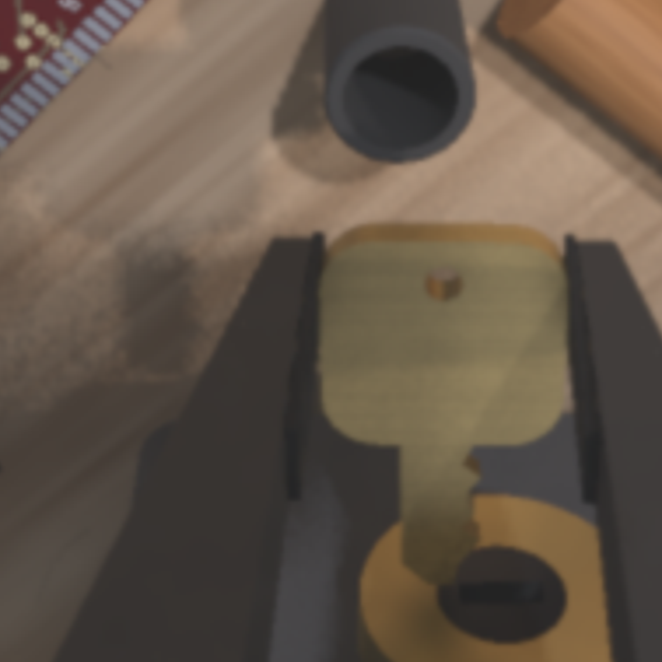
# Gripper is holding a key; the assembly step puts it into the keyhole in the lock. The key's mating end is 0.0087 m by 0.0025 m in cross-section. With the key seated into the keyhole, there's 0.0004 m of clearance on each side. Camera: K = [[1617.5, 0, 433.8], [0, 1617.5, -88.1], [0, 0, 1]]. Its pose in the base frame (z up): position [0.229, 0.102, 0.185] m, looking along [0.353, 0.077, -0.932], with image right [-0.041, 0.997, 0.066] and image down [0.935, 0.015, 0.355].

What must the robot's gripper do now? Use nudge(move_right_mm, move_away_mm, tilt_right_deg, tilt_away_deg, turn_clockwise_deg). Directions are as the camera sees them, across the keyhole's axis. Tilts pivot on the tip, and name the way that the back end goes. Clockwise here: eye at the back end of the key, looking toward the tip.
nudge(6.9, 0.0, 2, 1, -4)
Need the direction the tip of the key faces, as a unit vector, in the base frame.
[1.00, 0.04, -0.02]
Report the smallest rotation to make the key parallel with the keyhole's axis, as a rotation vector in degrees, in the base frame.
[0, -1, -2]
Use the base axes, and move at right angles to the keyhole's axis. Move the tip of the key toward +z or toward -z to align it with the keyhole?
+z
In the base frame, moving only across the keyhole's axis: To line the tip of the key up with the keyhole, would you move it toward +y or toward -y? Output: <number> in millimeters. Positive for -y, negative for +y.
-7
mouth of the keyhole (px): [501, 593]
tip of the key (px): [440, 576]
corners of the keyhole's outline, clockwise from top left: [457, 583], [541, 581], [545, 603], [460, 604]
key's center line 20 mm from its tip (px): [442, 431]
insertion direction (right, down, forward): [-0.04, 0.93, 0.35]
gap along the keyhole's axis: 2 mm
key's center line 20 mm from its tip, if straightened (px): [448, 428]
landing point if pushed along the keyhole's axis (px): [440, 587]
